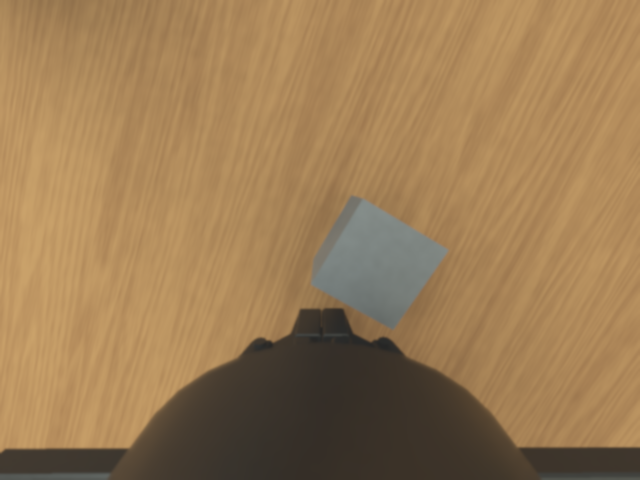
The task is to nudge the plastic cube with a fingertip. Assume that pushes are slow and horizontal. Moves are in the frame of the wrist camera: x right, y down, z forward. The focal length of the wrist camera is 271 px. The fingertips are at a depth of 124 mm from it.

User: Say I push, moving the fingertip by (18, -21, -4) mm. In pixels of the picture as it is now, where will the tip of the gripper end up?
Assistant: (363, 276)

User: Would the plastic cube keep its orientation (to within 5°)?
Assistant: No
